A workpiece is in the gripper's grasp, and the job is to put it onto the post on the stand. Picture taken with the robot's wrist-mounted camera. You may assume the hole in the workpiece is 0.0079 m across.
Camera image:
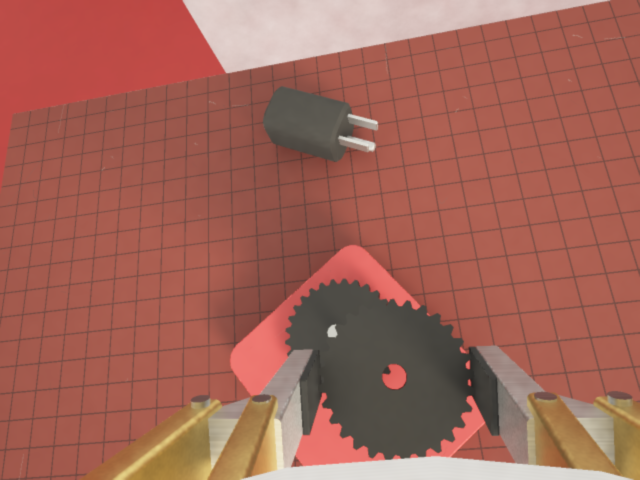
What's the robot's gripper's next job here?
Swing the workpiece's rear end 2° to the left, pivoting on its leading end. Move the workpiece 22 mm to the left and 16 mm toward the top of the picture. Then push it straight on.
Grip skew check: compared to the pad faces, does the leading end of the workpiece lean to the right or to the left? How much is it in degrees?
0°
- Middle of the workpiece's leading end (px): (394,376)
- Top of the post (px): (335,332)
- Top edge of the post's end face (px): (335,324)
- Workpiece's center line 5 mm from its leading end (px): (394,376)
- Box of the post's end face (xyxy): [327, 324, 343, 340]
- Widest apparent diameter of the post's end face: 16 px
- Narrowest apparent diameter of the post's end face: 15 px
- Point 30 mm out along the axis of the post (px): (321,325)
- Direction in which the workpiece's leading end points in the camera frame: [0.13, 0.30, 0.95]
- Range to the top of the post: 17.5 cm
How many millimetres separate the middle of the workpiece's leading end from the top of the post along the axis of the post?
Can't tell exactly when looking along the axis: probably 2 to 20 mm. A look from the side would help.
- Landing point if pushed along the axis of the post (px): (395,375)
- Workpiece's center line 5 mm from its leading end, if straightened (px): (393,376)
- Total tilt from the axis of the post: 2°
